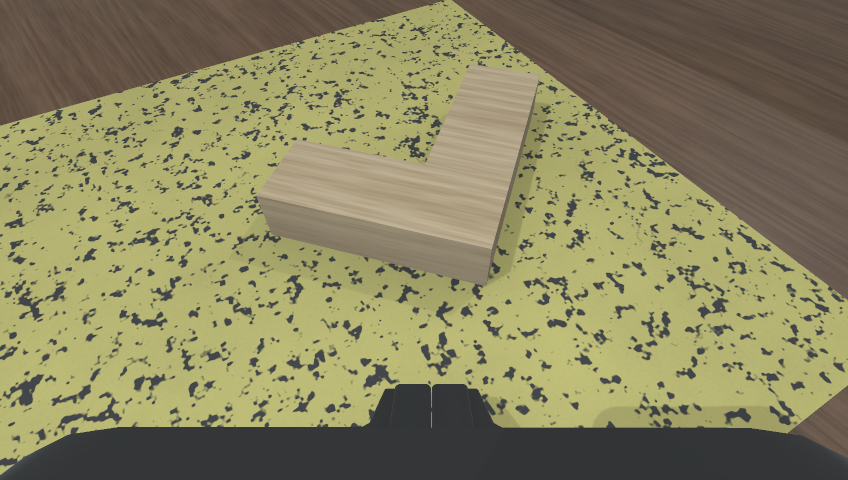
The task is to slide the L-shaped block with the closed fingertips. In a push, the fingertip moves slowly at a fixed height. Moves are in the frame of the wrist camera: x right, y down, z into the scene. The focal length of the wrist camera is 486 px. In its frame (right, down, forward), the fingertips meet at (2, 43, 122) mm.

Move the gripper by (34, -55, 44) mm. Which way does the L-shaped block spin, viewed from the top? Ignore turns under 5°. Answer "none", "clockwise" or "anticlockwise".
anticlockwise
